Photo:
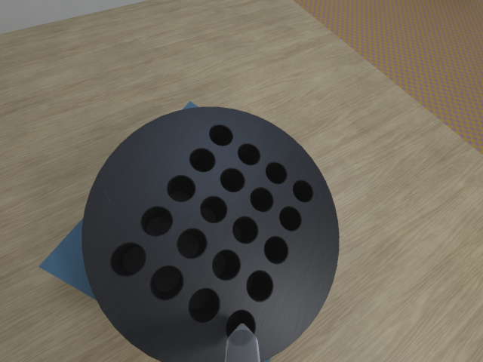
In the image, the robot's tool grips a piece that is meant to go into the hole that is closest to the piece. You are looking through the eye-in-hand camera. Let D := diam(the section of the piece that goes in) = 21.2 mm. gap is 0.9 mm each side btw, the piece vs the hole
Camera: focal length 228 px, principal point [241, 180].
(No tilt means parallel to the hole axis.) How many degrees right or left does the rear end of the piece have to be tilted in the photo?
16° right.

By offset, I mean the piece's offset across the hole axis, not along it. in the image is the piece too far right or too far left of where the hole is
too far left

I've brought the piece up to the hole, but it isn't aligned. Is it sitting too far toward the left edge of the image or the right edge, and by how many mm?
The left edge, 1.4 mm

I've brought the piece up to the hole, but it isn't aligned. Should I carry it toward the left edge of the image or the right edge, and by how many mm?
The right edge, 1.4 mm

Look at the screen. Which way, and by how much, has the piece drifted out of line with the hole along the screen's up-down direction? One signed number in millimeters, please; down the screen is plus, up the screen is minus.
-2.1 mm

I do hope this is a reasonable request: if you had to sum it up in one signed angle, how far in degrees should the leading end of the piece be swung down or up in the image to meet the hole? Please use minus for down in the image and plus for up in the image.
-19°

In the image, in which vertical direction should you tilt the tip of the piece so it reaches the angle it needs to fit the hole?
Down

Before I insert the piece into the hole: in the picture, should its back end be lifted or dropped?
Lifted
